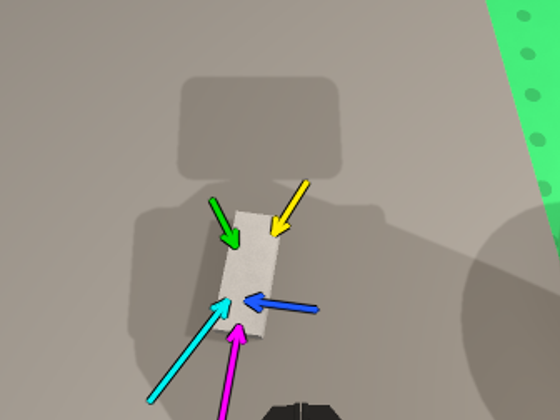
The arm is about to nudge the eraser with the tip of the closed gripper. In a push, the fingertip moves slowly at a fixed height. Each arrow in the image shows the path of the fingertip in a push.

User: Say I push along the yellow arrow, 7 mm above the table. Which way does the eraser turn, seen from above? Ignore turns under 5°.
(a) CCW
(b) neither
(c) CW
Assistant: b
